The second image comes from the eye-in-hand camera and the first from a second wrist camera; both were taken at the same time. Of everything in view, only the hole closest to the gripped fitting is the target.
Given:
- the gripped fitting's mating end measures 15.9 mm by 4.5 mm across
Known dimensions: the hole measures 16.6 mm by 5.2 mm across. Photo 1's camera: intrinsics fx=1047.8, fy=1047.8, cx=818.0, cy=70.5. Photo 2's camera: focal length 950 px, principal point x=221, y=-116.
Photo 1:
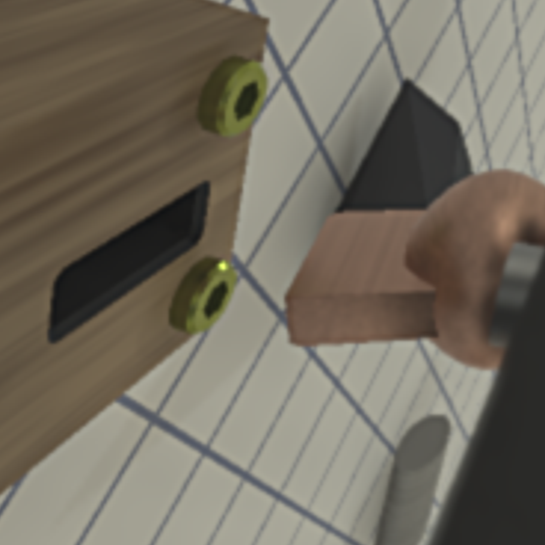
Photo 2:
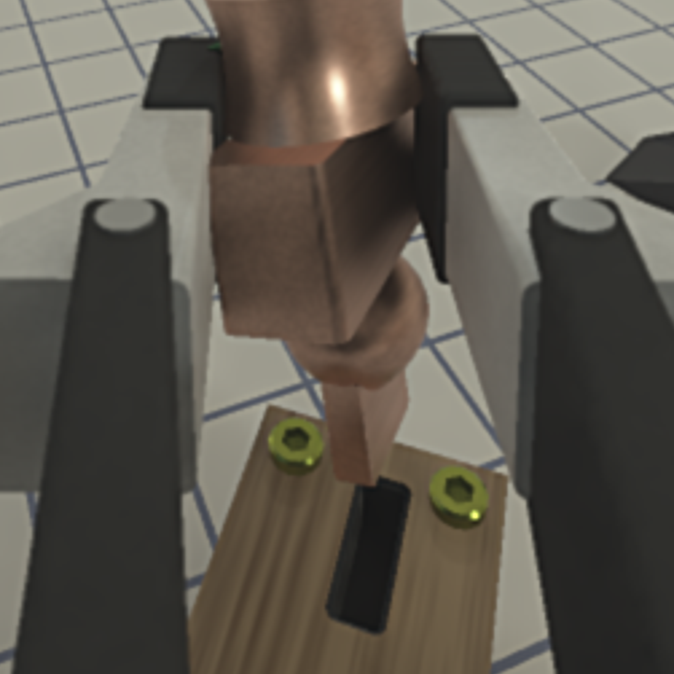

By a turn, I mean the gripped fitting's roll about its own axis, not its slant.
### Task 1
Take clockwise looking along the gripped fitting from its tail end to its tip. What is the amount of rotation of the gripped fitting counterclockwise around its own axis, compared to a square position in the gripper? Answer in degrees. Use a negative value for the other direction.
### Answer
-22
